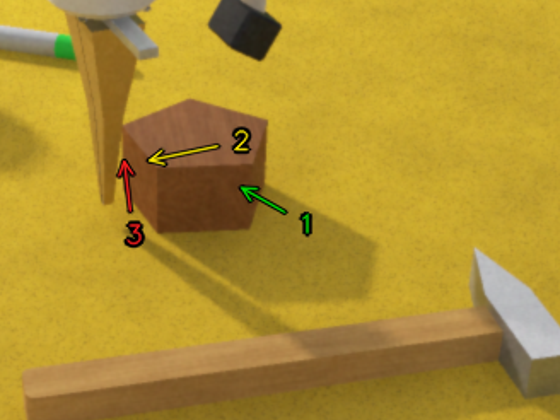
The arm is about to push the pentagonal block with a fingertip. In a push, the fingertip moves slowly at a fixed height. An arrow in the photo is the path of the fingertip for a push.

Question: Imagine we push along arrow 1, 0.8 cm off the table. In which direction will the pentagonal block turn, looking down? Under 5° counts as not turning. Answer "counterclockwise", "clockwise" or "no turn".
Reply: counterclockwise
